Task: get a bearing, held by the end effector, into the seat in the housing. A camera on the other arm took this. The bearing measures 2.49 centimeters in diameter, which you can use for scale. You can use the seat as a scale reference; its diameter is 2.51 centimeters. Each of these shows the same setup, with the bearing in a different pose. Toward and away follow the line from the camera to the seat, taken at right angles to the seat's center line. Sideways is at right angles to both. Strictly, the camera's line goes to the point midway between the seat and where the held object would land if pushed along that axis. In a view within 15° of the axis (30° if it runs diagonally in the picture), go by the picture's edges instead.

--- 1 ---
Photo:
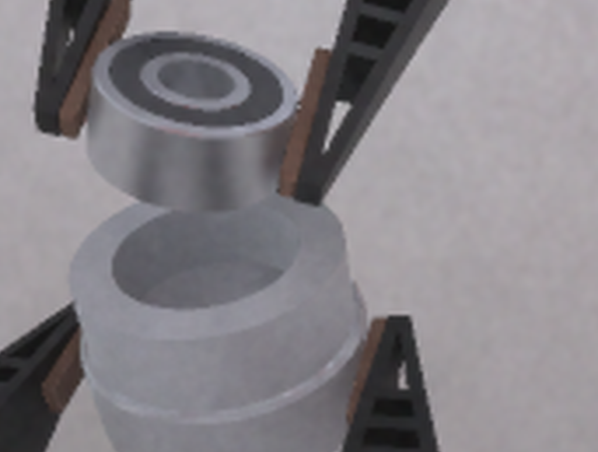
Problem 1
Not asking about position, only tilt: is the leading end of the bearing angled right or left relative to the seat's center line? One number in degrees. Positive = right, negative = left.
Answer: -17

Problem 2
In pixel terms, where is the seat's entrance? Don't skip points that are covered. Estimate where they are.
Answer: (205, 251)

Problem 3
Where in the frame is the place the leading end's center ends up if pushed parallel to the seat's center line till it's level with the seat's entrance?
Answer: (204, 251)

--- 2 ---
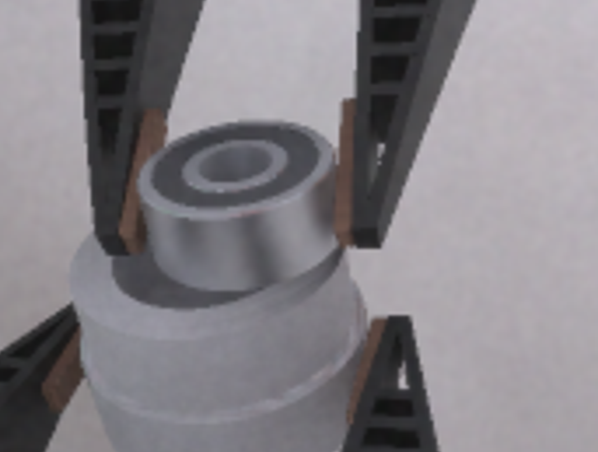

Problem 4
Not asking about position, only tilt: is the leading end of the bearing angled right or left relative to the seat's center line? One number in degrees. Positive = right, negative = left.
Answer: 1

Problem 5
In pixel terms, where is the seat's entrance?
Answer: (205, 251)

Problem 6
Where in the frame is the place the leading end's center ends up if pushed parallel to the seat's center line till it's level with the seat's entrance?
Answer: (251, 249)

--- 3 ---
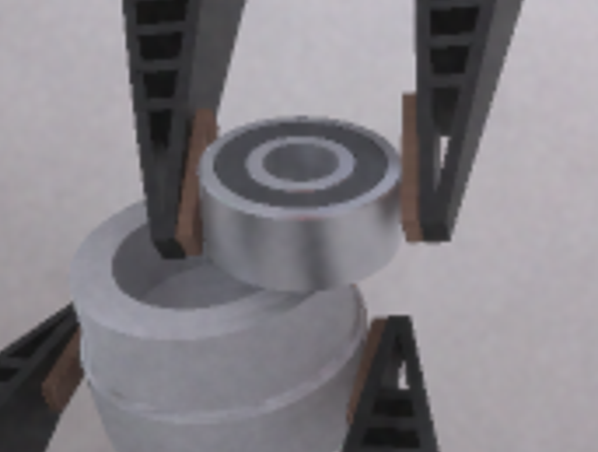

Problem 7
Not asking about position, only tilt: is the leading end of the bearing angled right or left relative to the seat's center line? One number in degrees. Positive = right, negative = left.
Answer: -6

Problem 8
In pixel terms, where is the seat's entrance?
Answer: (205, 251)

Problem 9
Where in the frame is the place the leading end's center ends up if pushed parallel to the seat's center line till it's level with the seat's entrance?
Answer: (305, 251)

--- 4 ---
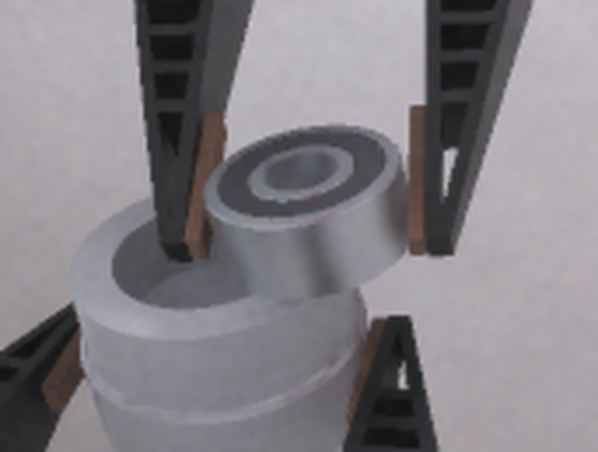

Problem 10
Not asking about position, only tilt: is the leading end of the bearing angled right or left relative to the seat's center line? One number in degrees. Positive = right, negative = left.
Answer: 5

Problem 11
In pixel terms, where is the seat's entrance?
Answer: (205, 251)

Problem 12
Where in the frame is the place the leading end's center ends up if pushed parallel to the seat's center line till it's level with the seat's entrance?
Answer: (319, 248)

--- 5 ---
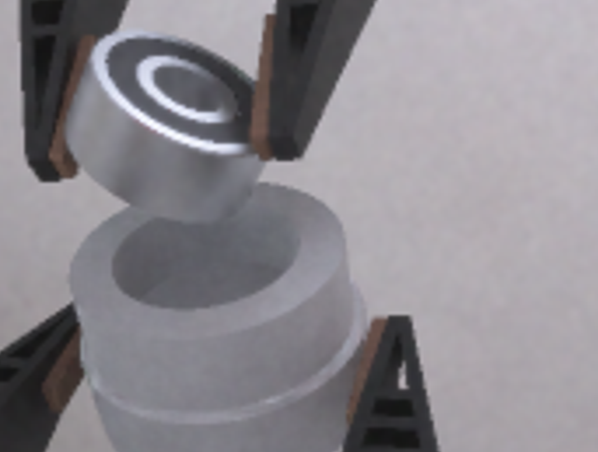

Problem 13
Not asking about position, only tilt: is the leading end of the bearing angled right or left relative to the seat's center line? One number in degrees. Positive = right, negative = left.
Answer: -30

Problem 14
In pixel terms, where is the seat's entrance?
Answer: (205, 251)

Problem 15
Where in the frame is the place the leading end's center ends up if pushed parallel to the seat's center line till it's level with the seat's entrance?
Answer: (179, 250)

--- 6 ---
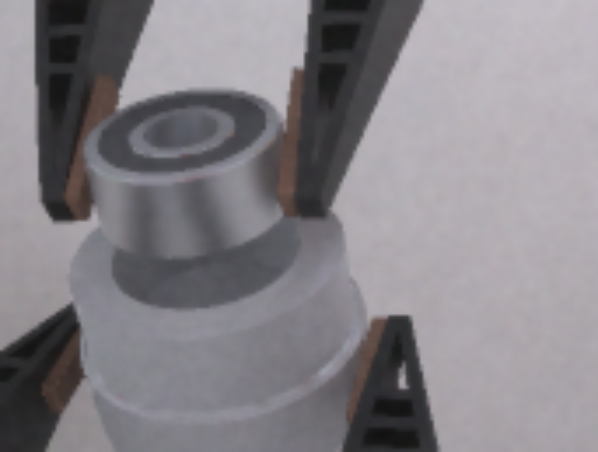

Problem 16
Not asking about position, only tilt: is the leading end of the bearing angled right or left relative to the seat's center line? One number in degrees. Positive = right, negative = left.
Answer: 0

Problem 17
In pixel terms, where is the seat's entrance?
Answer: (205, 251)

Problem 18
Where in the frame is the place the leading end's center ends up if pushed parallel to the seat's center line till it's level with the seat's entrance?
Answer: (205, 251)

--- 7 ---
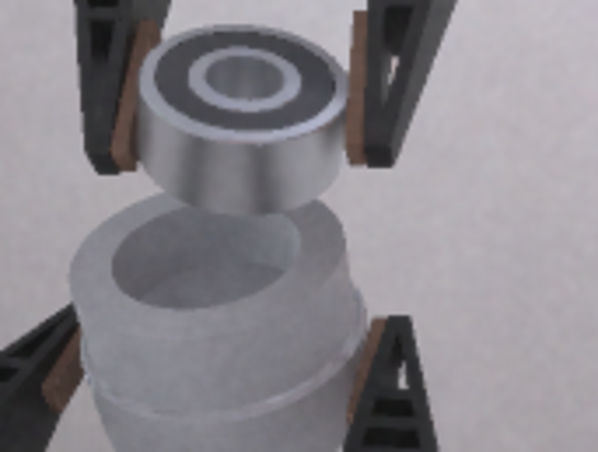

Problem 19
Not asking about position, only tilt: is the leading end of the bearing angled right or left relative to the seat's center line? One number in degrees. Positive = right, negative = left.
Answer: -10

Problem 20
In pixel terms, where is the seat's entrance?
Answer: (205, 251)

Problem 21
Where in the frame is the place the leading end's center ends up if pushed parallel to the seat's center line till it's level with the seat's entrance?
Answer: (258, 251)

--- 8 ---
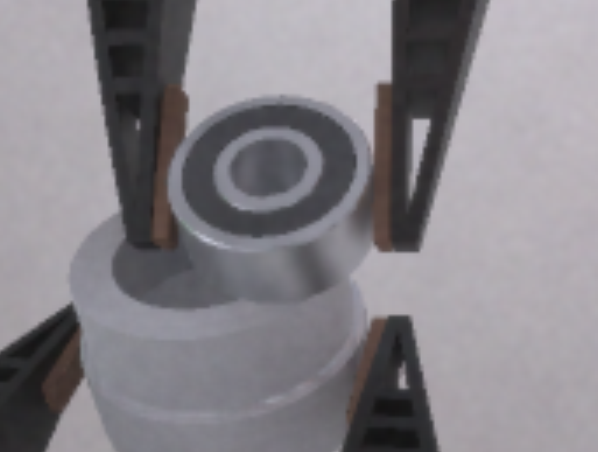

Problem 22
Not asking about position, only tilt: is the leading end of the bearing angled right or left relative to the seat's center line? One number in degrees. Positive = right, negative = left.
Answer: 4

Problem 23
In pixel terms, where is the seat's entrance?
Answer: (205, 251)

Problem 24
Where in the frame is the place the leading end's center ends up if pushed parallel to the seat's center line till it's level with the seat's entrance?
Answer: (285, 249)
